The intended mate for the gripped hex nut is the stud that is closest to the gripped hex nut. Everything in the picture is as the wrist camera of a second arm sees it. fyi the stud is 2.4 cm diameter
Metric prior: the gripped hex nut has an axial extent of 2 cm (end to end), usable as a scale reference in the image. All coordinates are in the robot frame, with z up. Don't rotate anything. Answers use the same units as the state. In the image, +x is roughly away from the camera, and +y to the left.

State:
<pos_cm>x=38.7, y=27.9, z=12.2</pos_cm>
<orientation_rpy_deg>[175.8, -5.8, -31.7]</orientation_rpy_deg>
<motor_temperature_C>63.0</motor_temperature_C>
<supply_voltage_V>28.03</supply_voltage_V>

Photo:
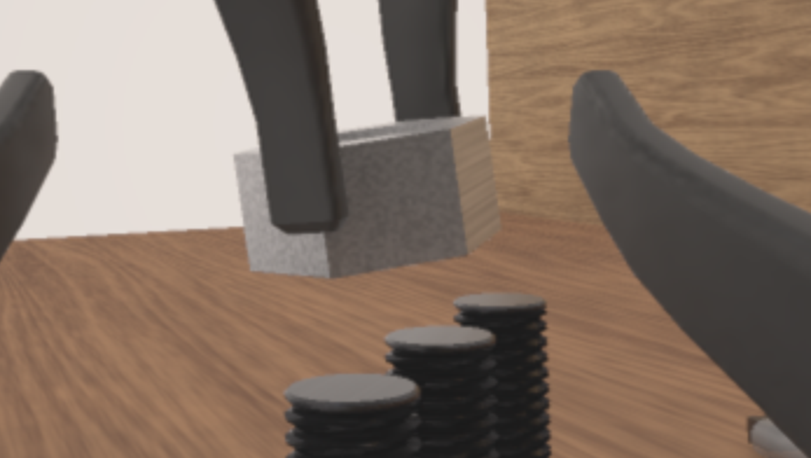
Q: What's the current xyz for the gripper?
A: x=38.7, y=27.9, z=12.2
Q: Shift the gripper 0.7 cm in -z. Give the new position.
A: x=38.7, y=27.9, z=11.5
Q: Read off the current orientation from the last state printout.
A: [175.8, -5.8, -31.7]
